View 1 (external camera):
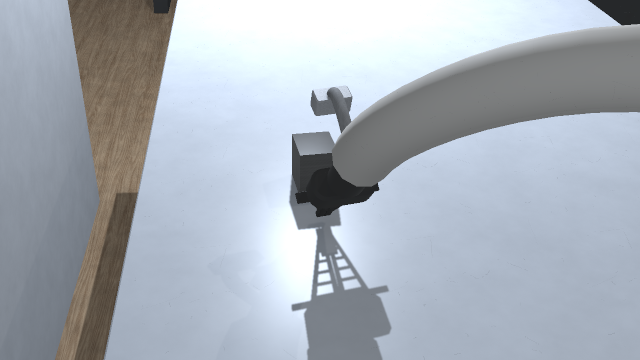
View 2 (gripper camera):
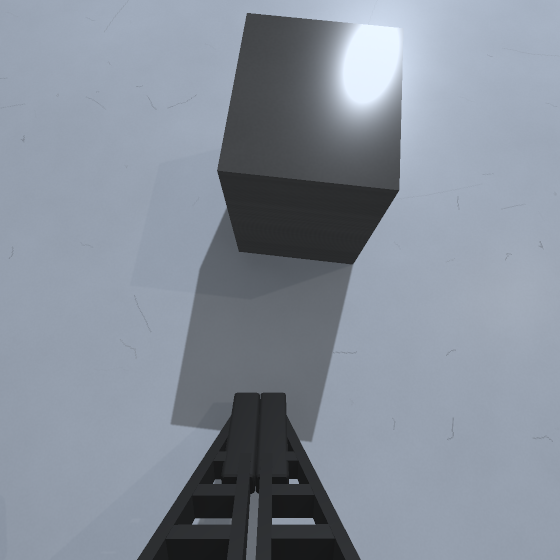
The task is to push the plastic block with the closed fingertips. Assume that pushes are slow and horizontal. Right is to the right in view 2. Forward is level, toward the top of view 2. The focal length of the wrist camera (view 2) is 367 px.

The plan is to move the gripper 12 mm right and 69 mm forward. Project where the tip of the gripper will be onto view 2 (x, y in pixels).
[292, 227]

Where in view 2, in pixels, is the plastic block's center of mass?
[308, 157]

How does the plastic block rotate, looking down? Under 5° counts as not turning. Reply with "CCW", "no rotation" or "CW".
no rotation
